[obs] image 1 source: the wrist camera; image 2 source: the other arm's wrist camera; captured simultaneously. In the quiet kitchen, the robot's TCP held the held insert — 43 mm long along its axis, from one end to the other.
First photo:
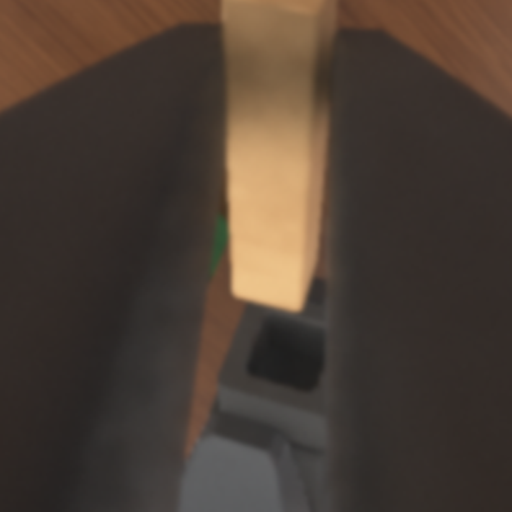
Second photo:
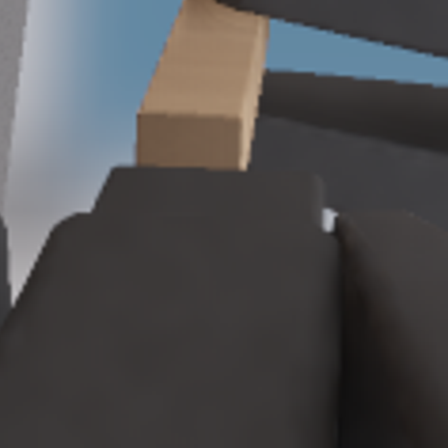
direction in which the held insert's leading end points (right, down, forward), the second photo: [-0.08, 0.32, -0.95]
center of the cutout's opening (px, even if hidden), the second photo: (215, 268)

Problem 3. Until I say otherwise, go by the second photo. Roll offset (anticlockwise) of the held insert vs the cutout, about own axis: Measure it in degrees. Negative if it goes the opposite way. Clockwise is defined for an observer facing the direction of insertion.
2
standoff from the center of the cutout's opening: 11 mm
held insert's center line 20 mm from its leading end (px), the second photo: (212, 75)
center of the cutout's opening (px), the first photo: (290, 350)

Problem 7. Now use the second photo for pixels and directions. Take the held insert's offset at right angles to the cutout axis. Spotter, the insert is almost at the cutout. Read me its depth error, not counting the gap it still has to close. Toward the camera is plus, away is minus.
+2 mm
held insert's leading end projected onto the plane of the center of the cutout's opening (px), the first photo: (275, 321)

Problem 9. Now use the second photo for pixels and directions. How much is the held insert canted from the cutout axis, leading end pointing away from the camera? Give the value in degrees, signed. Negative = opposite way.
0
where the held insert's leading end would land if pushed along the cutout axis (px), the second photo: (167, 225)
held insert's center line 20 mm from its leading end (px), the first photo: (278, 160)
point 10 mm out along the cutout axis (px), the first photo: (291, 308)

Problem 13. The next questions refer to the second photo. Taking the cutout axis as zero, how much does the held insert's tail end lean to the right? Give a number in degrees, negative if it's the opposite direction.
-1
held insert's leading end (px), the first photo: (275, 275)

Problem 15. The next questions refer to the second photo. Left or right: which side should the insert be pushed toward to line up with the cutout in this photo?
right
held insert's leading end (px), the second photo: (187, 164)

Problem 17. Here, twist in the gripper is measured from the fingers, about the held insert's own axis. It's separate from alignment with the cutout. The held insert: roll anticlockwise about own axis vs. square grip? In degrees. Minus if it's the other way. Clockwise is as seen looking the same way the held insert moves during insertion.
-13
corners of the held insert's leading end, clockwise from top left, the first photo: (252, 239), (317, 255), (300, 312), (231, 295)
